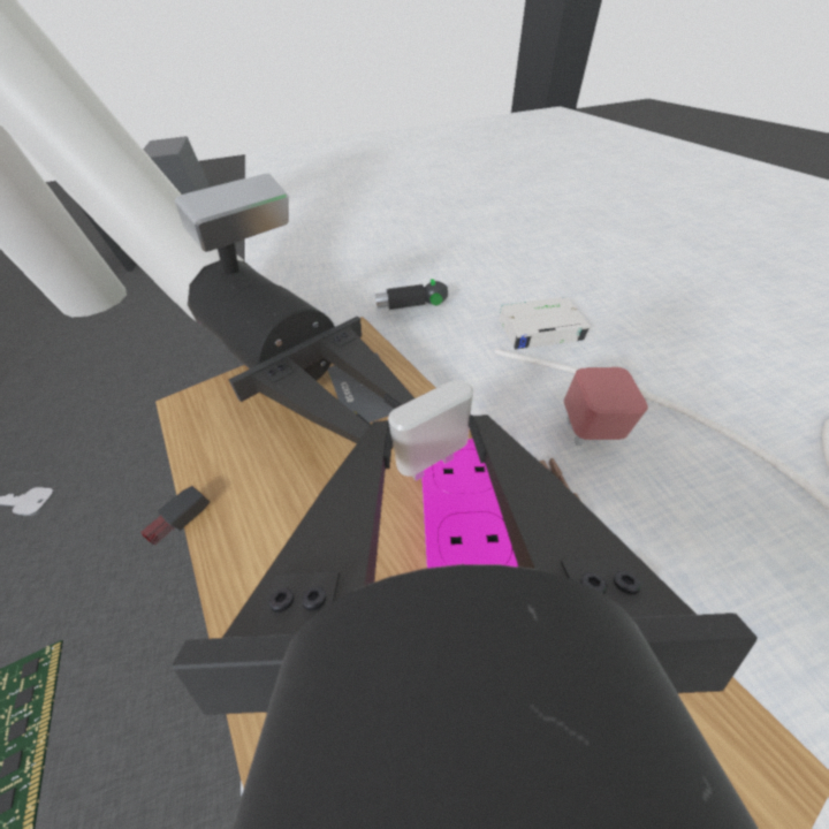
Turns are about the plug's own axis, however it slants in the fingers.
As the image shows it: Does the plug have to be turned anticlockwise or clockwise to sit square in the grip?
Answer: clockwise
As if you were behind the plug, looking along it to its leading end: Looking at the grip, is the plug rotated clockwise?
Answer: no
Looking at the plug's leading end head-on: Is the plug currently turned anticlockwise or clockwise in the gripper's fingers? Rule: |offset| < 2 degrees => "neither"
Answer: clockwise
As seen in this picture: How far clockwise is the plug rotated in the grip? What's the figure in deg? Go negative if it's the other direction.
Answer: -30
